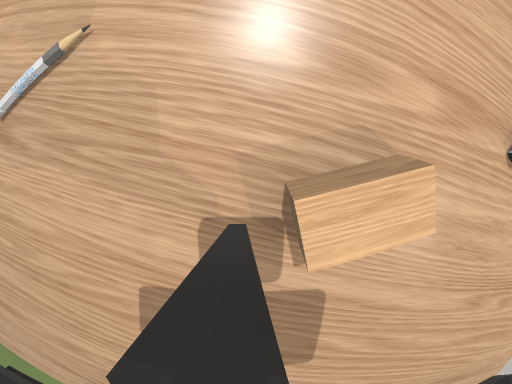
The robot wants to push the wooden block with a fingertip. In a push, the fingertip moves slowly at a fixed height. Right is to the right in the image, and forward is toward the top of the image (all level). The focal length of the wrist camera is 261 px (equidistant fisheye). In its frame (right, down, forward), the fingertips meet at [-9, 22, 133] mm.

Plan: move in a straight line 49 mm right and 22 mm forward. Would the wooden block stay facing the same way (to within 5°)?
No
